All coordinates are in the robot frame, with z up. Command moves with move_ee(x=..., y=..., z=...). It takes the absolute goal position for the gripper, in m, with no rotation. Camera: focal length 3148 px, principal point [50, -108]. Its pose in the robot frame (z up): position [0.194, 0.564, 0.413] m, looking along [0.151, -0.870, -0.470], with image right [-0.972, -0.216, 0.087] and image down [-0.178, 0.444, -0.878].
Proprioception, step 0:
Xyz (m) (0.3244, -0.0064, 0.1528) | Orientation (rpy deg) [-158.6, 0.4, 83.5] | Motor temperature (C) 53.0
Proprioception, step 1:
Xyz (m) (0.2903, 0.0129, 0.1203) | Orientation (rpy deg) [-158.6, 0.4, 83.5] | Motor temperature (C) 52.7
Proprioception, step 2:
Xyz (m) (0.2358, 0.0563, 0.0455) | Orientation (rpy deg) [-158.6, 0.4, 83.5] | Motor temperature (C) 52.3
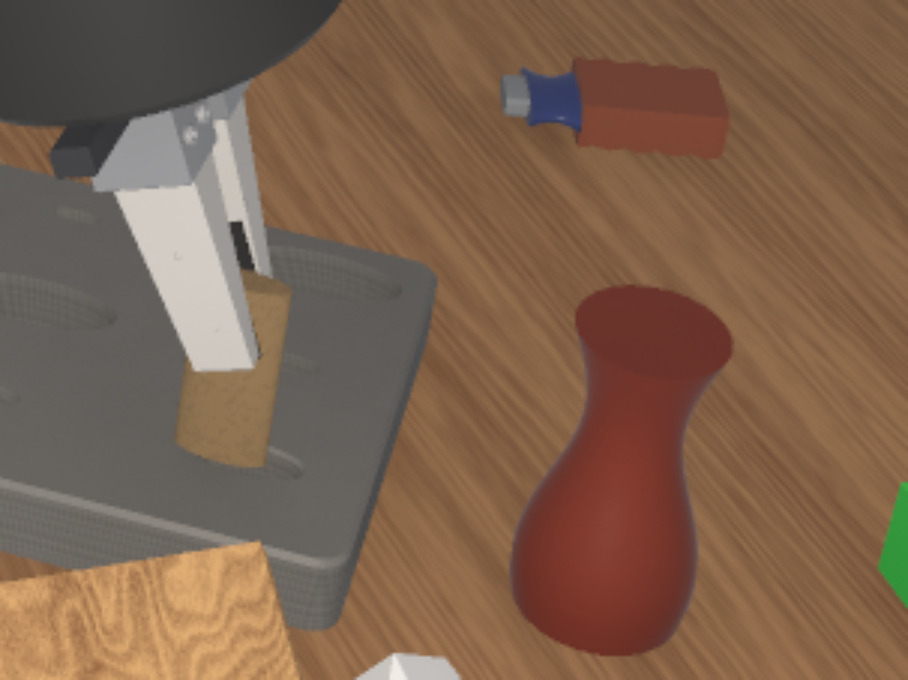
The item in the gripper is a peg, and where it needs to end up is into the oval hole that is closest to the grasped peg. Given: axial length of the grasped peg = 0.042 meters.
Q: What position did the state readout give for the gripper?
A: (0.2358, 0.0563, 0.0455)
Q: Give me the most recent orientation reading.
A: [-158.6, 0.4, 83.5]
